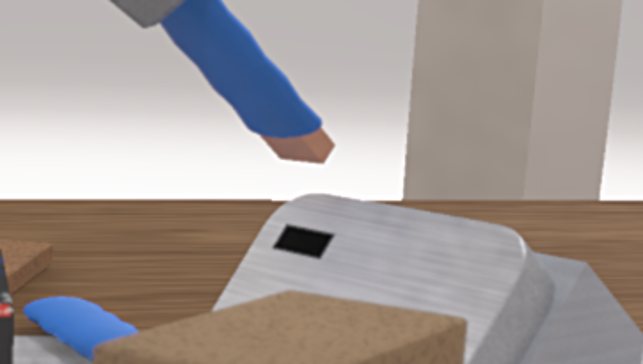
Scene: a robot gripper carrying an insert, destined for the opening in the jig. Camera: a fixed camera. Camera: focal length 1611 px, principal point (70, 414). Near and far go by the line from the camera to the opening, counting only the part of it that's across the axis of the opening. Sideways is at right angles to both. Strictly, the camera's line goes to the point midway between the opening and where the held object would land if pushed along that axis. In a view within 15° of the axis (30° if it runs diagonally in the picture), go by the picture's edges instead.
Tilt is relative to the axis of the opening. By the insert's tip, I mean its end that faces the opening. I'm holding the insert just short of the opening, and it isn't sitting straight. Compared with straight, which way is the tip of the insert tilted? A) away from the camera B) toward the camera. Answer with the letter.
B
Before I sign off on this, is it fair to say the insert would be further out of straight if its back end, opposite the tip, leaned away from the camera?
Yes
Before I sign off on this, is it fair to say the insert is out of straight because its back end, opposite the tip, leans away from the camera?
Yes
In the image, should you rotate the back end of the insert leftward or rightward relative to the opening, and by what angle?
Leftward, 2°
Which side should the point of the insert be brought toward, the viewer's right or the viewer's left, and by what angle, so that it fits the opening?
The viewer's right, 2°
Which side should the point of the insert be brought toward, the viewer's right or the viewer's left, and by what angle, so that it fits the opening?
The viewer's right, 2°
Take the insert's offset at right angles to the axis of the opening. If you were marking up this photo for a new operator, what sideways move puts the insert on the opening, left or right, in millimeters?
Left, 14.2 mm
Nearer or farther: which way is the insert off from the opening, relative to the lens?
Farther
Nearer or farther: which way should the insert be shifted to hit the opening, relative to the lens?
Nearer
